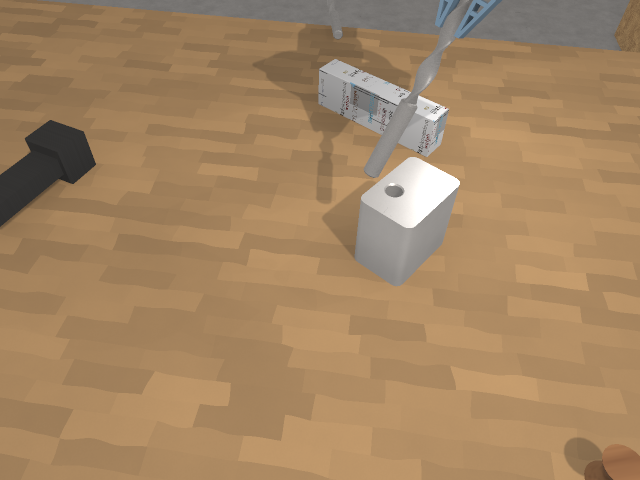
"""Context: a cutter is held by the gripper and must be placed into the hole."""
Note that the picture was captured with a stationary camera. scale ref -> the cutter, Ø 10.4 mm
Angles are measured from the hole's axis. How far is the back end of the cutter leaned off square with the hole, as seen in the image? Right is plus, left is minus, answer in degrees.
20°
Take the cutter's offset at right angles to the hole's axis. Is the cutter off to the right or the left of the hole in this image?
The left
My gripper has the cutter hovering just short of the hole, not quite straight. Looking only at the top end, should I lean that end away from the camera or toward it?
Toward the camera.
